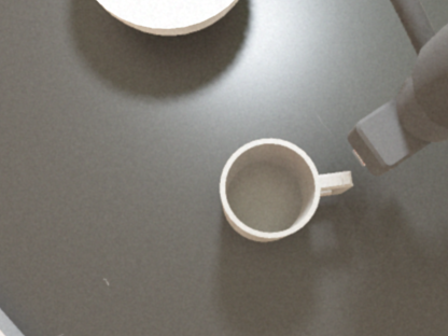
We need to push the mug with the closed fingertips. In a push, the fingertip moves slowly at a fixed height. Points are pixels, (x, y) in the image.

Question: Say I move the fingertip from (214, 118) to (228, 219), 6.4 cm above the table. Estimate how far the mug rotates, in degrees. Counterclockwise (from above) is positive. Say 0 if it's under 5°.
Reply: 36
